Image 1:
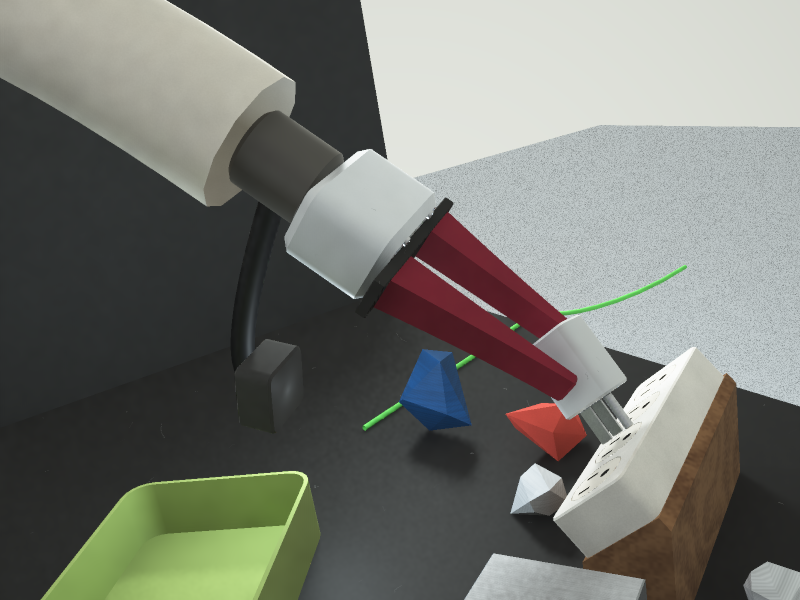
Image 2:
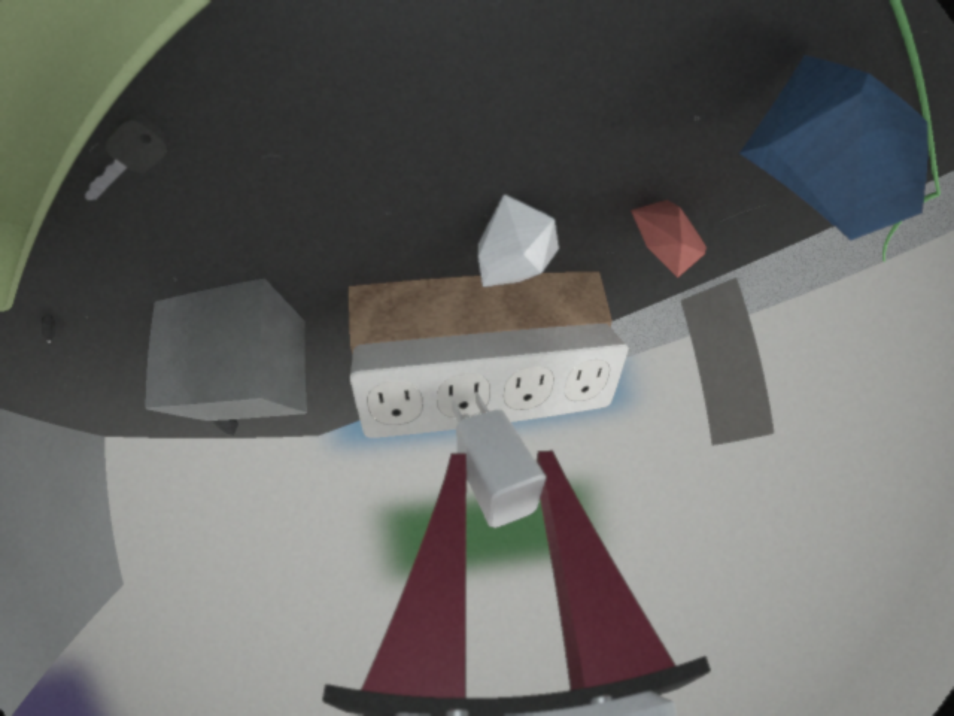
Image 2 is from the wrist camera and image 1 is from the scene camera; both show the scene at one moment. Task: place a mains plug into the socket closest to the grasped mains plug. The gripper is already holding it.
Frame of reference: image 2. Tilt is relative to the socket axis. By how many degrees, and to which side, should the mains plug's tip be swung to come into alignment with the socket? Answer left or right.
10 degrees, right

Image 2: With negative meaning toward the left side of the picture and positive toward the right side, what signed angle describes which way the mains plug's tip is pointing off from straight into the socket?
-10°

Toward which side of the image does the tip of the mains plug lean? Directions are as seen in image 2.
Left

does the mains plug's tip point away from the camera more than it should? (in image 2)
no

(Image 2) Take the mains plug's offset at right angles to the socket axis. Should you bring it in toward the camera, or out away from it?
In toward the camera
